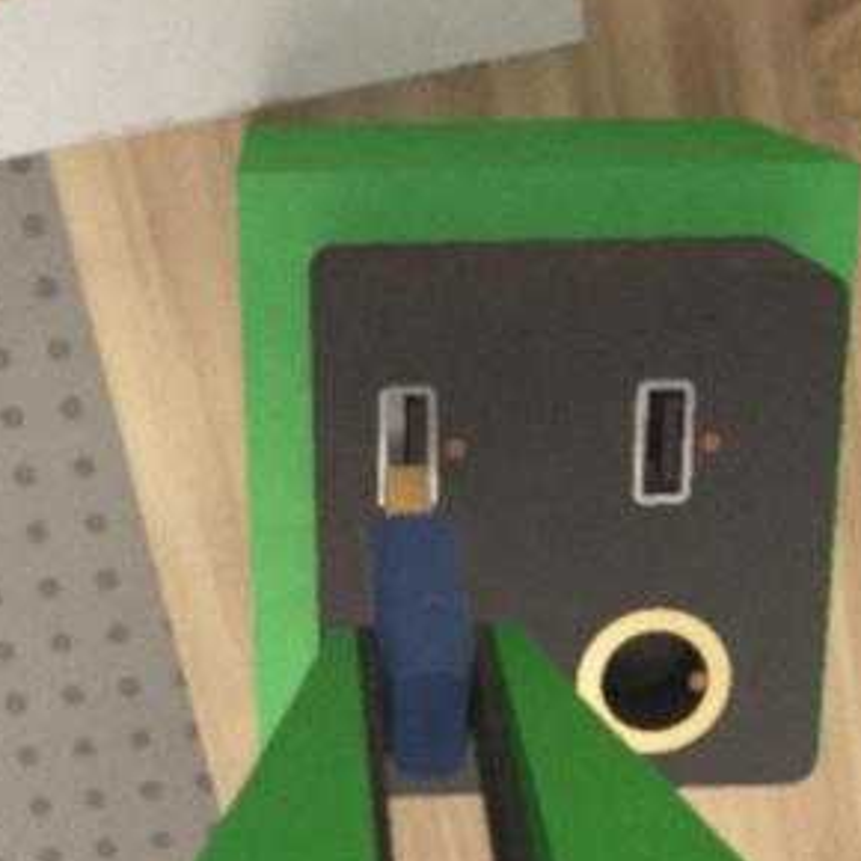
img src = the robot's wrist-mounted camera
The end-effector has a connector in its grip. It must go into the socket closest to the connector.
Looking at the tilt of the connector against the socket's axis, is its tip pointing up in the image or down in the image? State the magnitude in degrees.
16° up
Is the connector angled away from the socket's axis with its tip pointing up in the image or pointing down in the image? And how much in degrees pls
16° up
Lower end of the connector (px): [404, 516]
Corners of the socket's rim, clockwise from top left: [385, 394], [429, 393], [429, 502], [387, 503]
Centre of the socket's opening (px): [408, 448]
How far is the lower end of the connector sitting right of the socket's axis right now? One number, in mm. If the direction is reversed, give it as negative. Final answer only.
-1.1
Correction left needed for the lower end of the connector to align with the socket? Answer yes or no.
No
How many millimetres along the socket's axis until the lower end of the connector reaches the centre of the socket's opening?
Hard to tell when looking along the axis: roughly 0 to 16 mm. A look from the side would help.
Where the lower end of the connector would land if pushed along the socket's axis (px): [397, 482]
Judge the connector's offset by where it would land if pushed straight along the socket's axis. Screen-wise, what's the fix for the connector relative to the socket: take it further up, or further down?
Take it further up on the screen.
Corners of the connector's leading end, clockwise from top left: [382, 466], [427, 465], [425, 563], [382, 565]
